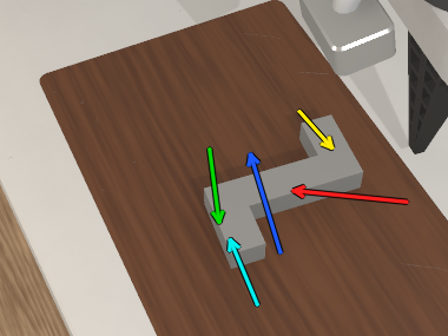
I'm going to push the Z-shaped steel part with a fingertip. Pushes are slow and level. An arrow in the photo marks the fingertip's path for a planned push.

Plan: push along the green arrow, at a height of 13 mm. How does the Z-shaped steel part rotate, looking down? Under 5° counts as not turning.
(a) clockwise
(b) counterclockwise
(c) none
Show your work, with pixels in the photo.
The push goes from (209, 148) to (219, 221).
In the photo, it goes mostly down.
The center of mass is at (283, 187).
The push's line passes left of the center of mass.
Pushing down, left of the center of mass, turns it counterclockwise.
Answer: b
